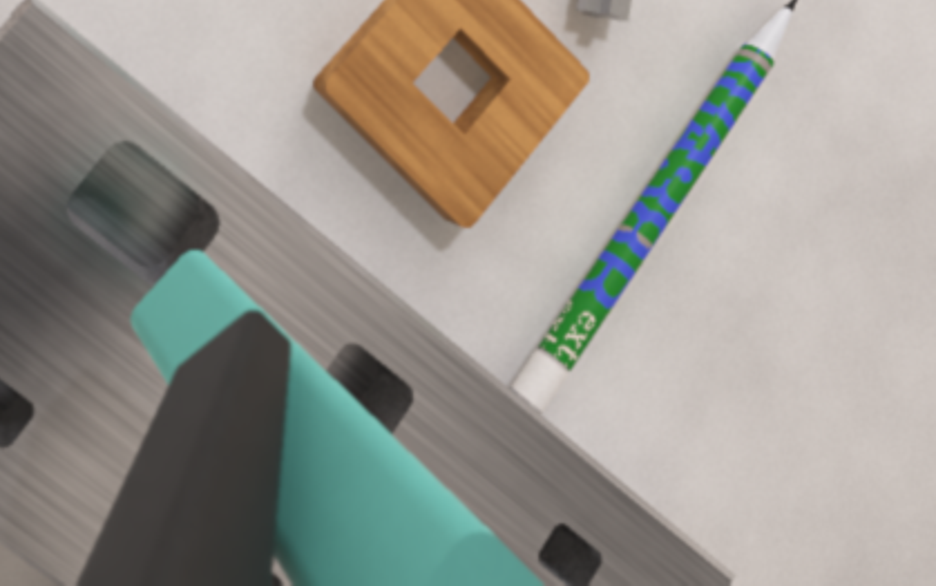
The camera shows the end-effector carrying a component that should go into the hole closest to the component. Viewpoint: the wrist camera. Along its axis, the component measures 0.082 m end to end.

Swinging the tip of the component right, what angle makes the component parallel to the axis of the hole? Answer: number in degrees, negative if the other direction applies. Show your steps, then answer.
Tip at x=211, y=332
50 mm back along its center line: x=342, y=490
If it were straight, that would be at x=312, y=468
The difference has a component of 30.1 px right
At about 9.45 px/mm, that's 30.1 / 9.45 = 3.2 mm
Its rear end leans asin(3.2 / 50) = 4° that way, so its tip points left
Answer: 4

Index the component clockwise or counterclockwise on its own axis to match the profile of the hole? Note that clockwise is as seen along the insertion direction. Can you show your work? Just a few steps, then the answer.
Across its tip, its midline runs from x=176, y=371 to x=245, y=293
Matched to the hole, that would run from x=180, y=374 to x=241, y=290
So it's rolled about 6° clockwise
Answer: Counterclockwise

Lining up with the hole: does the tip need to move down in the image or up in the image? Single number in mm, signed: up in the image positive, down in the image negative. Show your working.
Tip at x=211, y=332, hole at x=144, y=215
Gap along the axis ≈ 37.6 mm
Pushed straight in, it lands at x=168, y=274
Its miss has a component of 60.4 px down in the image
Scale that way ≈ 5.72 px/mm
Offset = 60.4 / 5.72 = 10.6 mm
Answer: 10.6

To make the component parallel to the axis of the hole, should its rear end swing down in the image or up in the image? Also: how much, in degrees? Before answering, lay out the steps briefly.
Tip at x=211, y=332
50 mm back along its center line: x=342, y=490
If it were straight, that would be at x=312, y=468
The difference has a component of 25.8 px down in the image
At about 10.34 px/mm, that's 25.8 / 10.34 = 2.5 mm
Its rear end leans asin(2.5 / 50) = 3° that way, so its tip points up in the image
Answer: Up, 3°

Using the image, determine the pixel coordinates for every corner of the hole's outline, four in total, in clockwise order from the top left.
x=121, y=131, x=228, y=219, x=168, y=299, x=57, y=211

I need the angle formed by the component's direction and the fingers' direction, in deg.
27°

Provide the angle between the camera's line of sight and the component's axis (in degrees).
24°

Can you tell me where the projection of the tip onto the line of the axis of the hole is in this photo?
x=182, y=259
